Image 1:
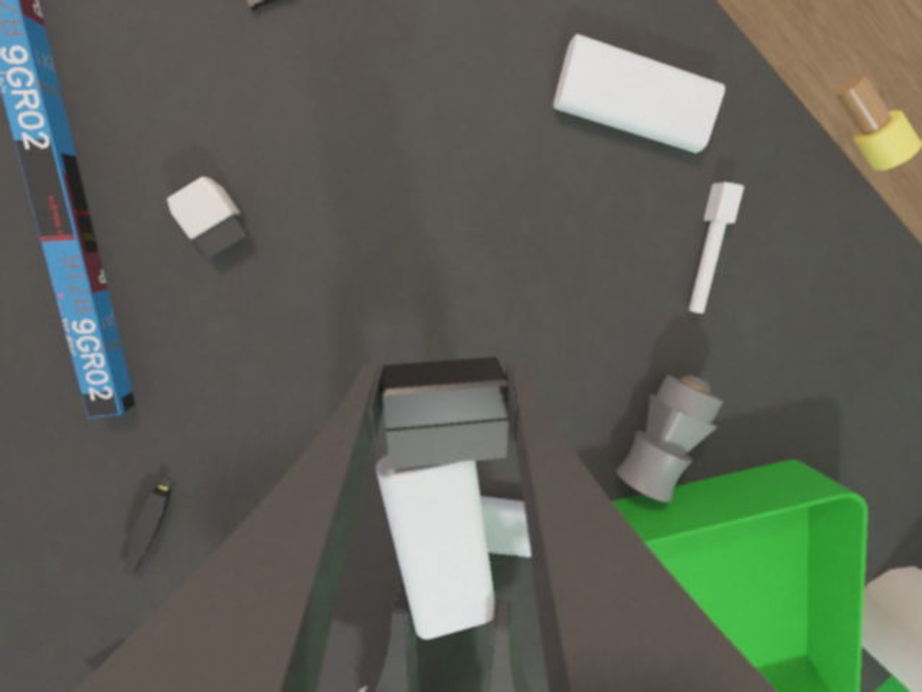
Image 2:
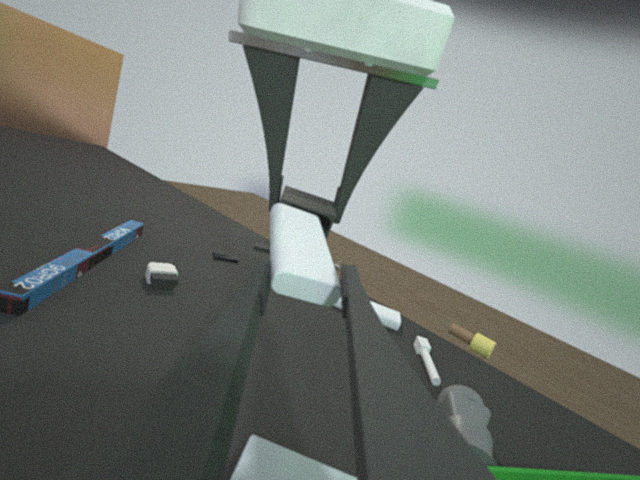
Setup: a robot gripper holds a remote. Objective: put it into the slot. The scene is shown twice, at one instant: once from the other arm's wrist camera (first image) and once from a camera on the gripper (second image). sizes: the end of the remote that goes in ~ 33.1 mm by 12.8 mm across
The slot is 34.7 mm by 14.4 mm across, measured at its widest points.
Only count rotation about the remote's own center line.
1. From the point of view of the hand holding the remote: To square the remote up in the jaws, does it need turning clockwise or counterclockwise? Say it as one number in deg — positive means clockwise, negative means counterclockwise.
-22
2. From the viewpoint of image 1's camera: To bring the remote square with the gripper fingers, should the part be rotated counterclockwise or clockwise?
Clockwise
